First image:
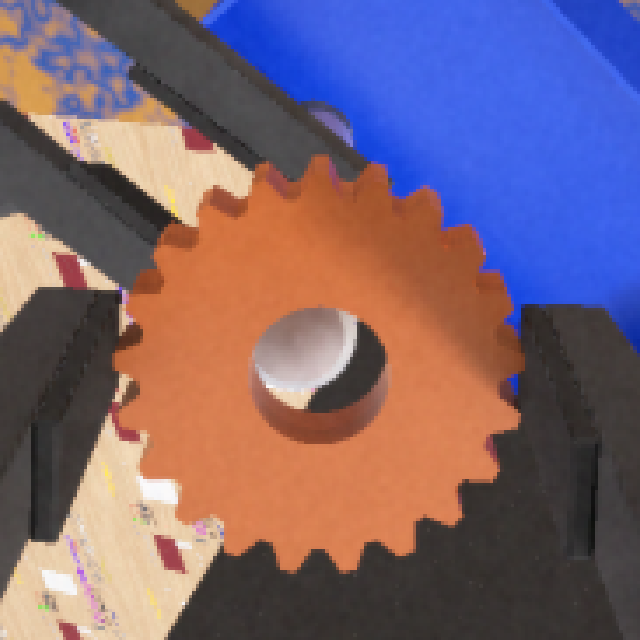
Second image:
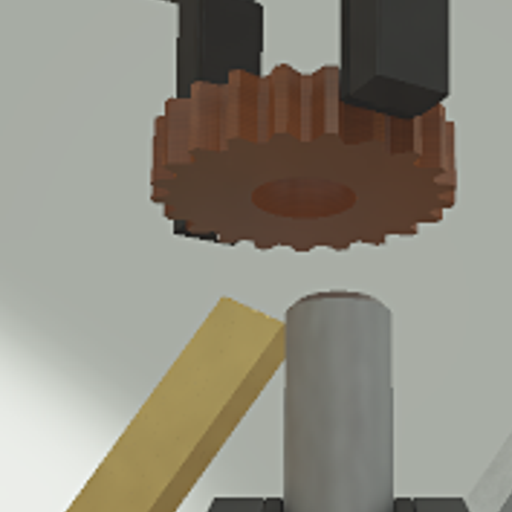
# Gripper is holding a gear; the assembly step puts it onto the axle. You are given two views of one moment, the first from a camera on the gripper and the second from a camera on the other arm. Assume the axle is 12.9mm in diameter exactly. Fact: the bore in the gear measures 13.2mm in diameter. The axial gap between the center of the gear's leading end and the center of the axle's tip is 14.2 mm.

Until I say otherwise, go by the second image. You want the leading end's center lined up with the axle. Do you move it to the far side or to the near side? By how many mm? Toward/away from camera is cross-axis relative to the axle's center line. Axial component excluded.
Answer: near side, 0.6 mm

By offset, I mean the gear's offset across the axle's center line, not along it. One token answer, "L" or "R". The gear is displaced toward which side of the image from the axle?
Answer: L

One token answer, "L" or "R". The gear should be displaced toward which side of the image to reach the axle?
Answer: R
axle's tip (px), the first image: [296, 336]
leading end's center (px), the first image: [320, 347]
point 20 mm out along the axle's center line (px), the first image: [290, 401]
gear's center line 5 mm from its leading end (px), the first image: [319, 363]
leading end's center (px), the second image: [303, 198]
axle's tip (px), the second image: [338, 304]
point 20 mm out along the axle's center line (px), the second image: [338, 154]
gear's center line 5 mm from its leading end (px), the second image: [304, 161]
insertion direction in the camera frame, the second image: [0.00, 0.95, -0.32]
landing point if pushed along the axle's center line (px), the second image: [302, 306]
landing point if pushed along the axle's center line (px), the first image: [321, 305]

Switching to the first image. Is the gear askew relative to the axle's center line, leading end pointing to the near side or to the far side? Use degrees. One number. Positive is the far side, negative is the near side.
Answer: 0.0
